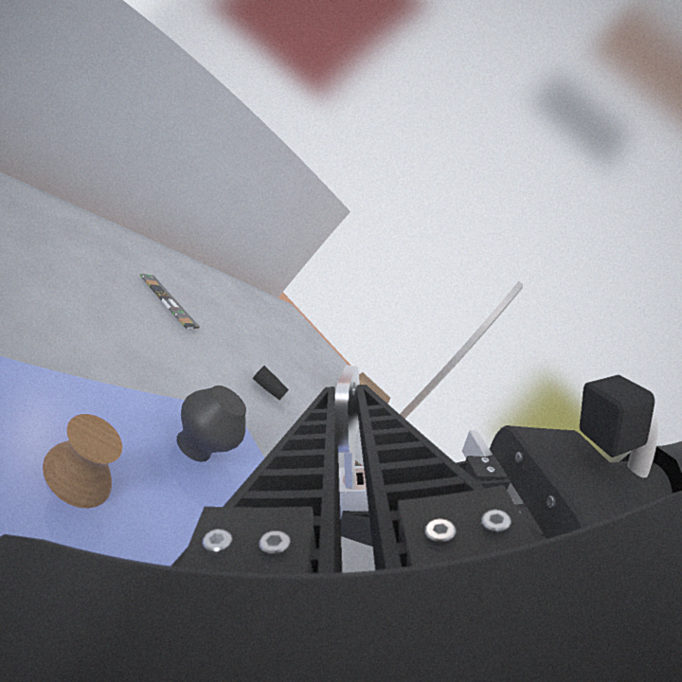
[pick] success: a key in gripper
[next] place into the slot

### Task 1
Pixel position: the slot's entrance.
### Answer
(360, 478)
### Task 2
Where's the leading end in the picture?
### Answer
(350, 486)
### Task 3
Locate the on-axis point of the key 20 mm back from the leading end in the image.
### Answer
(349, 437)
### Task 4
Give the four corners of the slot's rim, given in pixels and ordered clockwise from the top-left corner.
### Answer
(356, 472), (362, 472), (364, 484), (357, 485)
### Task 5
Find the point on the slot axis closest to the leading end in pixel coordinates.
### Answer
(359, 458)
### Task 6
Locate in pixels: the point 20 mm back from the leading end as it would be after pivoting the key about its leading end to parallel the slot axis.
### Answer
(347, 437)
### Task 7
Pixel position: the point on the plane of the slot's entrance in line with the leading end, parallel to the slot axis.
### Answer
(352, 508)
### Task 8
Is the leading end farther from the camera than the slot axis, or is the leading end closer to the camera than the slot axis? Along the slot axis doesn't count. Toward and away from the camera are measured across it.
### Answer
closer
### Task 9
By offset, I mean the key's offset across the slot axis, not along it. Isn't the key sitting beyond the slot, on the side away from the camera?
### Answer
No
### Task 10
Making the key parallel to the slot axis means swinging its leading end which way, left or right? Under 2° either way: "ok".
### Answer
ok
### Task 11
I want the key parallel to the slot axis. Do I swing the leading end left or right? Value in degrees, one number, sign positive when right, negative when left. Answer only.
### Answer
1
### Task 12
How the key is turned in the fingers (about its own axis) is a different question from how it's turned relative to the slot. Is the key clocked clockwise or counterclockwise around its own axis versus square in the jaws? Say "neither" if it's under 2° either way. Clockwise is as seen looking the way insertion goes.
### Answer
clockwise
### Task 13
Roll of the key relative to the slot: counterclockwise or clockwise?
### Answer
clockwise
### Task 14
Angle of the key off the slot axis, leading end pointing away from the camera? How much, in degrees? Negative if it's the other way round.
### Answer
0
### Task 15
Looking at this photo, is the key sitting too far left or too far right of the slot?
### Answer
It's sitting too far left.
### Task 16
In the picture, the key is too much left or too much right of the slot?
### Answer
Too much left
